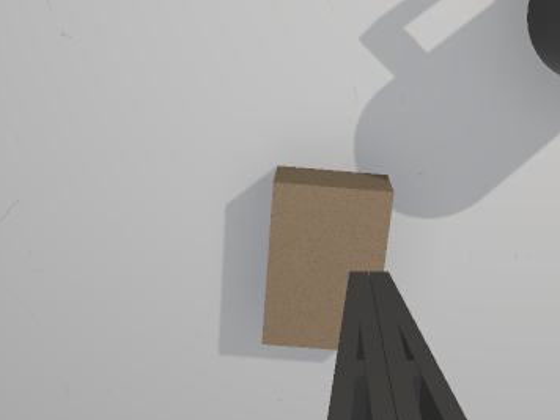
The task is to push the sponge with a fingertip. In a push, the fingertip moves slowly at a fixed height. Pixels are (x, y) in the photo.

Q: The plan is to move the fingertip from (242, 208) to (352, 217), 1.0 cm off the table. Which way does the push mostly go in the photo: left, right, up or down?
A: right

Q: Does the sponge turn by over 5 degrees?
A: Yes.
